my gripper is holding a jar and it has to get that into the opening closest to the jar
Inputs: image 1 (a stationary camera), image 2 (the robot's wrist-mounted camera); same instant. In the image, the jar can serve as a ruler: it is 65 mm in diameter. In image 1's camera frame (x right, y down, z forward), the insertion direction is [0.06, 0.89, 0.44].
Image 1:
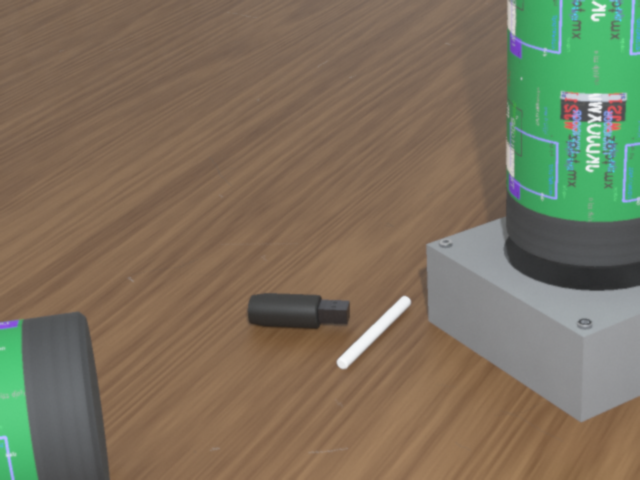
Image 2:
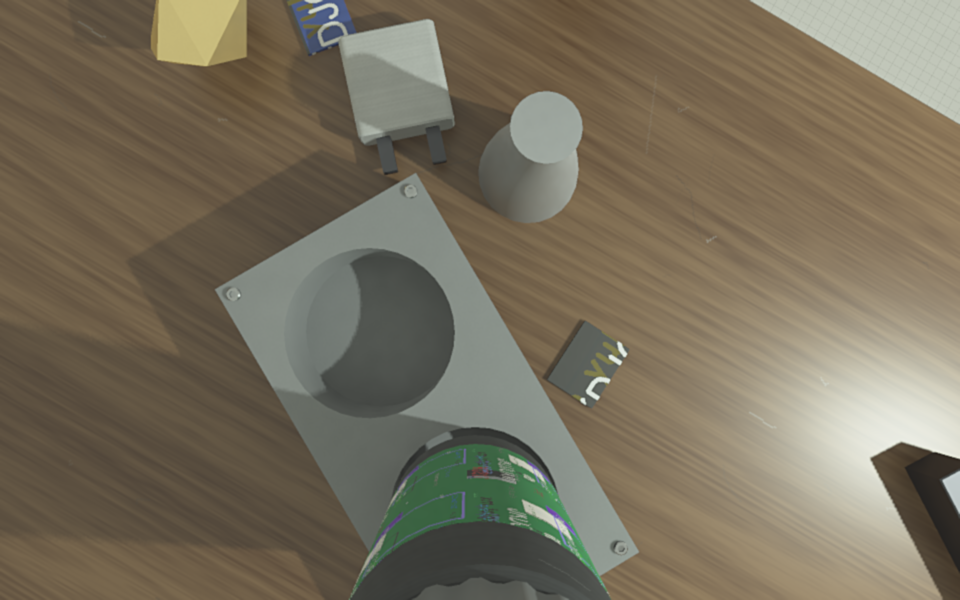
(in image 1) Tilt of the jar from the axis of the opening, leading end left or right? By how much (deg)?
0°
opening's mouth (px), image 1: (590, 249)
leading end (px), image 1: (590, 231)
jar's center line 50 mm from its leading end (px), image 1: (595, 110)
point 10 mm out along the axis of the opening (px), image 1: (591, 226)
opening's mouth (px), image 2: (475, 512)
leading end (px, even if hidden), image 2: (475, 519)
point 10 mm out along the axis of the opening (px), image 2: (475, 520)
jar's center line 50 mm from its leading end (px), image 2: (477, 569)
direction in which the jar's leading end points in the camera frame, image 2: [-0.03, 0.02, 1.00]
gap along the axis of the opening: 7.6 mm
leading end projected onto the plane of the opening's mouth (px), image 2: (475, 512)
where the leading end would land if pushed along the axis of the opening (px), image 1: (590, 249)
